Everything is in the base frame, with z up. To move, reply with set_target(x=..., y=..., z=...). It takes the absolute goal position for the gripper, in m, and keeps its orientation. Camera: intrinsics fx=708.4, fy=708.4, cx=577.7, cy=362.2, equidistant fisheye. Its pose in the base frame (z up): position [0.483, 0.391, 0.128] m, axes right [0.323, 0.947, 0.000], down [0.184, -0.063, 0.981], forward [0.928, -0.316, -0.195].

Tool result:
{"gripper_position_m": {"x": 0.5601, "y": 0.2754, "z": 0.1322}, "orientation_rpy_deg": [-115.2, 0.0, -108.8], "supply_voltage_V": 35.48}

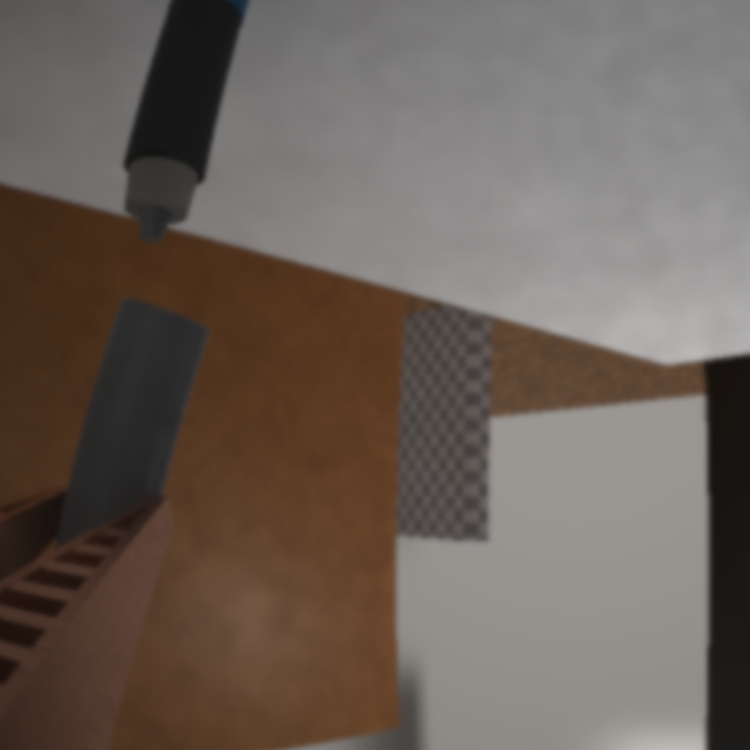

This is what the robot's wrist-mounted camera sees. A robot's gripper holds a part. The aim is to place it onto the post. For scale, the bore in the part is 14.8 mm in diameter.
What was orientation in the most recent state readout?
[-115.2, 0.0, -108.8]
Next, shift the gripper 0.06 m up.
set_target(x=0.5601, y=0.2754, z=0.1922)
